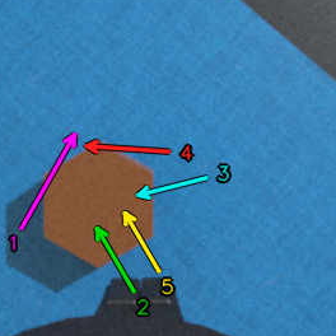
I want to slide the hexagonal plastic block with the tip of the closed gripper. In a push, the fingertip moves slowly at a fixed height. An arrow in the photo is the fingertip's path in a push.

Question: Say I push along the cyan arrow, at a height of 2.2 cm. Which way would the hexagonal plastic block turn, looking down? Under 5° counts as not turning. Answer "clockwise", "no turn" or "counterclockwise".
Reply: no turn
